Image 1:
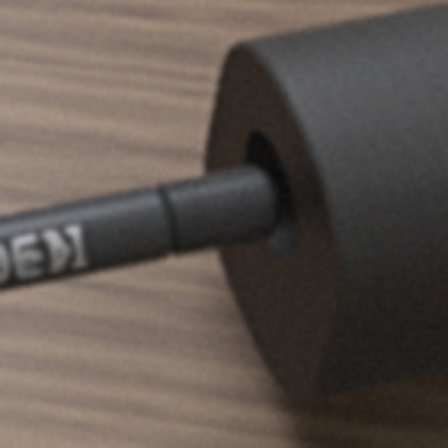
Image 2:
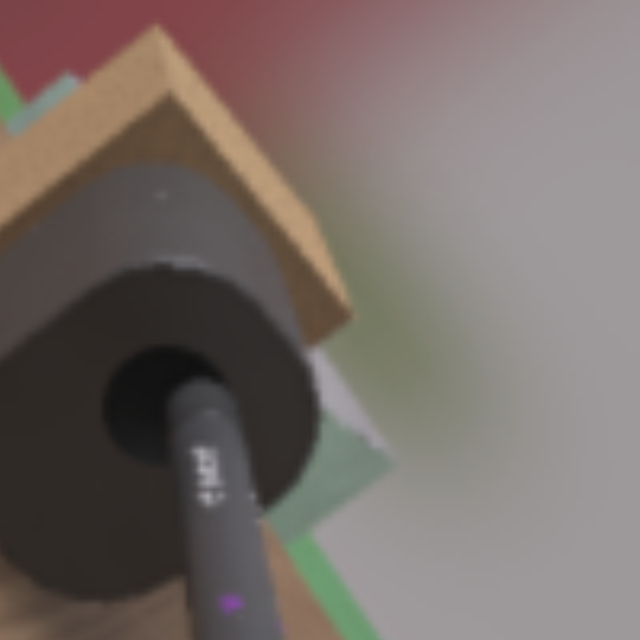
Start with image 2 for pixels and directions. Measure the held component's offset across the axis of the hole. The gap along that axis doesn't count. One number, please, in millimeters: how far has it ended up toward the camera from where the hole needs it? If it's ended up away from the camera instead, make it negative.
-0.6 mm
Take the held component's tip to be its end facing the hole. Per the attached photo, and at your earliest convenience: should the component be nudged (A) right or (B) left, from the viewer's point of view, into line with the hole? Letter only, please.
B
